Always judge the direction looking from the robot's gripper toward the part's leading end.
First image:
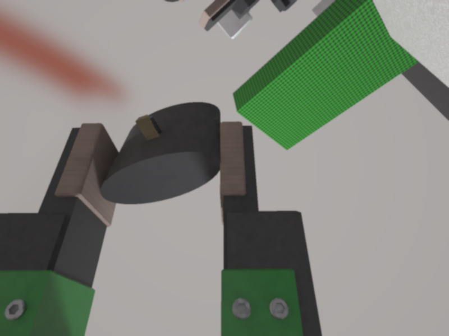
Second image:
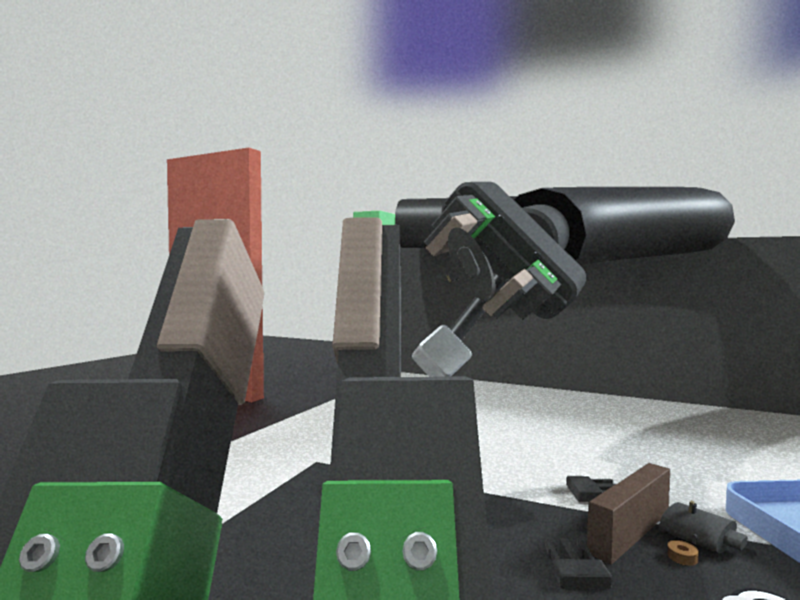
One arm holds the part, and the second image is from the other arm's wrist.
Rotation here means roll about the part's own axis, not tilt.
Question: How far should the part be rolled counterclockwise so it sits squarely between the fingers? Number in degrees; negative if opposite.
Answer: -18.6
